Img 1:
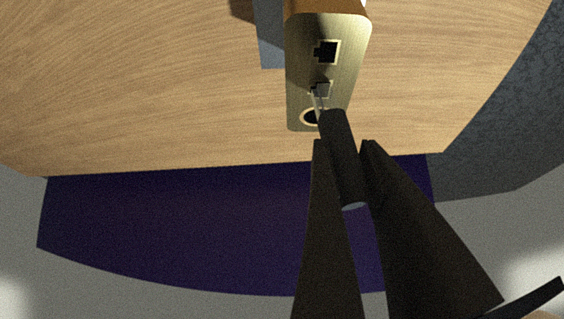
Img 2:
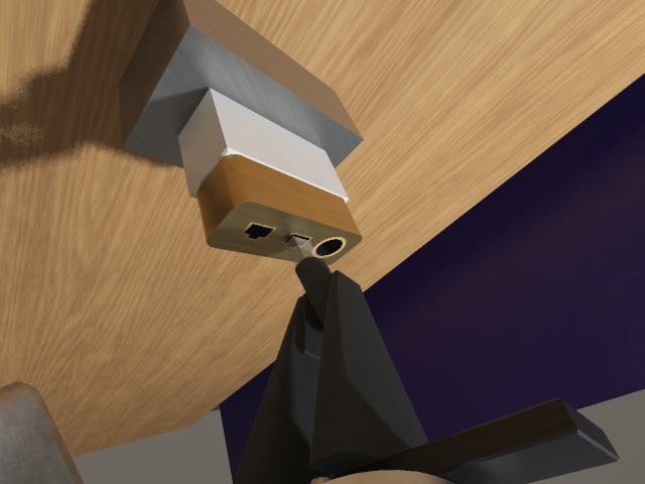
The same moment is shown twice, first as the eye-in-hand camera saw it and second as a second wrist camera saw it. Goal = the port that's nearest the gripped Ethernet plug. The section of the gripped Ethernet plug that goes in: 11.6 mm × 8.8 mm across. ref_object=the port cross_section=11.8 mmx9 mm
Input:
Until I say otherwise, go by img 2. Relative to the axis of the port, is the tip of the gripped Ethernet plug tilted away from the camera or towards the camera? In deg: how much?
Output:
away, 5°

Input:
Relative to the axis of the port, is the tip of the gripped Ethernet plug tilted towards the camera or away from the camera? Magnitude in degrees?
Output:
away, 5°

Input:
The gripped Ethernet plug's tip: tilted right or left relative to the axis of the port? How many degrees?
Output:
left, 7°

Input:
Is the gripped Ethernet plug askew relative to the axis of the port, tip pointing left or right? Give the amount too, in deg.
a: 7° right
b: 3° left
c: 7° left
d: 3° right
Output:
c

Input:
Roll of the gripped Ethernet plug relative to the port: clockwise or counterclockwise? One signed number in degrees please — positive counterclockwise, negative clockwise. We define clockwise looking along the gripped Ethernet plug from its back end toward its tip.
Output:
-2
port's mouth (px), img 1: [321, 89]
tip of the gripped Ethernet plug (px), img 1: [322, 90]
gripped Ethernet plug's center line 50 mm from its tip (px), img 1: [351, 195]
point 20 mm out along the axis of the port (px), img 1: [325, 125]
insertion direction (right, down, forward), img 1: [0.00, -0.92, 0.39]
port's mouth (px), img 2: [297, 240]
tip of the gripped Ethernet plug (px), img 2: [297, 242]
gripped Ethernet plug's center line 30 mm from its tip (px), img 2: [323, 290]
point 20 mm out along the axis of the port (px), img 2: [310, 274]
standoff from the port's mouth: 2 mm
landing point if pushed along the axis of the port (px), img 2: [296, 239]
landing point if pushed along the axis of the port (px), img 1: [322, 88]
